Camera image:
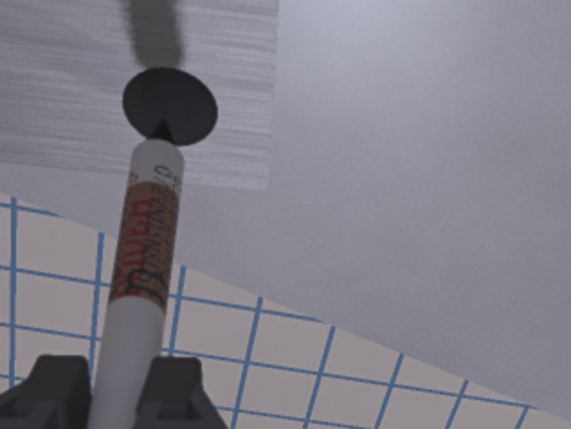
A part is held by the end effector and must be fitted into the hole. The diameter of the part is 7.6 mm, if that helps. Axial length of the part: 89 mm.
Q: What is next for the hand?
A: It's lined up and straight, so guide it straight in.
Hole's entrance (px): [170, 108]
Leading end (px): [164, 120]
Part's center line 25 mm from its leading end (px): [147, 232]
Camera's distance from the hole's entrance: 21.2 cm
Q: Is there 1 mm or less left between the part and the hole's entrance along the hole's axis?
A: No
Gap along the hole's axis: 4.7 mm
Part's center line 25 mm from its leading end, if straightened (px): [147, 232]
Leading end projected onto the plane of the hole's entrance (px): [166, 101]
